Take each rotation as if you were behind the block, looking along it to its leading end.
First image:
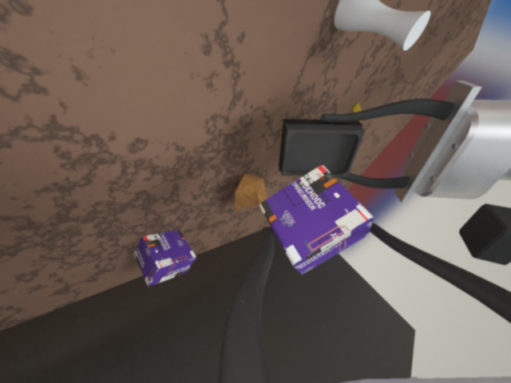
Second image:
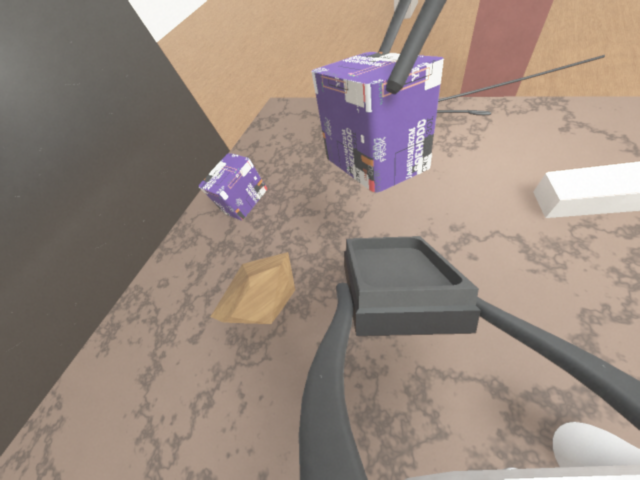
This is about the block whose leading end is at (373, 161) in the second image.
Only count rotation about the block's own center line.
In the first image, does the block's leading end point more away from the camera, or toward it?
away
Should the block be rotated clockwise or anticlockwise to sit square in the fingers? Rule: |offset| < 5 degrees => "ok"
clockwise
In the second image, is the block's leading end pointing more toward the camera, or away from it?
away
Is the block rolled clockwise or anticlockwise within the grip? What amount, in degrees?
19 degrees anticlockwise
